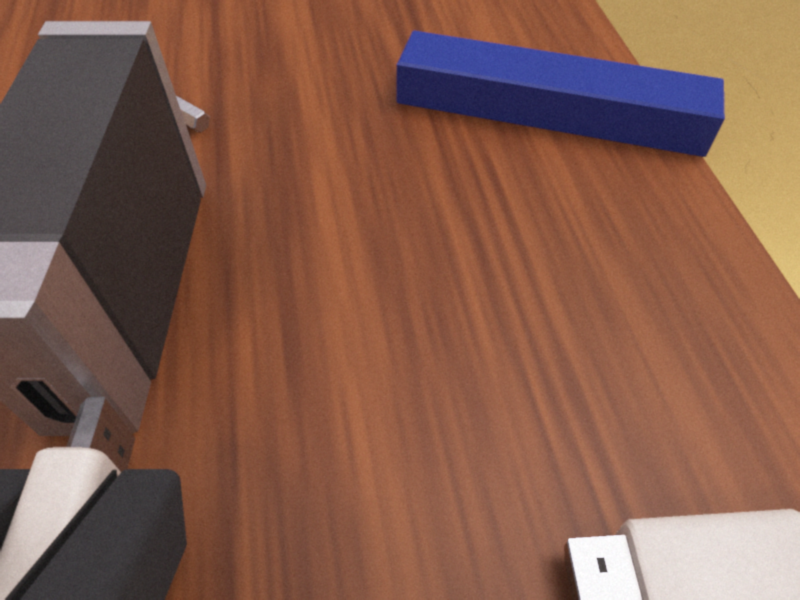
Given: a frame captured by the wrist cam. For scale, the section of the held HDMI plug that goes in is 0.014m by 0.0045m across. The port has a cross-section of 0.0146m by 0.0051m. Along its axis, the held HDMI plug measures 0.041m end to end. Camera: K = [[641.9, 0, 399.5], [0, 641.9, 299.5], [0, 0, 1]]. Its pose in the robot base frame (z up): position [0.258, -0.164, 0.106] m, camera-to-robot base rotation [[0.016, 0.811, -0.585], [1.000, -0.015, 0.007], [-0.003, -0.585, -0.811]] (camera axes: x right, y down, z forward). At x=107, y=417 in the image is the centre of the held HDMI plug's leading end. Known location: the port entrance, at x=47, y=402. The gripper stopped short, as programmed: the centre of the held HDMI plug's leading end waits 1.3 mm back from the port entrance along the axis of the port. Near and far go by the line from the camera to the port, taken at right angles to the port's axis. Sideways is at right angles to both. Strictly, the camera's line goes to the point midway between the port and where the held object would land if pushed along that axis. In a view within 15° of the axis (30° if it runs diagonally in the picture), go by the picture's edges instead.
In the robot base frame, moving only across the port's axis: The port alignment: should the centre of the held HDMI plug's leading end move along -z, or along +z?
+z

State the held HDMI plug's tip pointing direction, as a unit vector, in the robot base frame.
[-1.00, 0.02, -0.03]

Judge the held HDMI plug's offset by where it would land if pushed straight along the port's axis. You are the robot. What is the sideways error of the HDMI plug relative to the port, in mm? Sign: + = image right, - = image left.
+9.0 mm

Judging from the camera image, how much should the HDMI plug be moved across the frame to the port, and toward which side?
9.0 mm toward the left

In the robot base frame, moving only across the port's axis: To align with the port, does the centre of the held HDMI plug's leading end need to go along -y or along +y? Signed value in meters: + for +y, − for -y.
-0.0087

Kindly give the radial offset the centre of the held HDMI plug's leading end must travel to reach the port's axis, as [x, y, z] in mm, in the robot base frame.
[-0.2, -8.7, 2.8]

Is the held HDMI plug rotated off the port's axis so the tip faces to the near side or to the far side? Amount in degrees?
1 degree to the far side

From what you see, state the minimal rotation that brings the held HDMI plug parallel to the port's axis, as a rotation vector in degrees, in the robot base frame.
[0, 2, 0]

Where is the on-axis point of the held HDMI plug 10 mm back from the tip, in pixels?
x=88, y=478

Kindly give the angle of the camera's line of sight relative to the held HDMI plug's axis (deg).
65

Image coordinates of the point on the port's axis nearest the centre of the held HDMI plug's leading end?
x=44, y=410
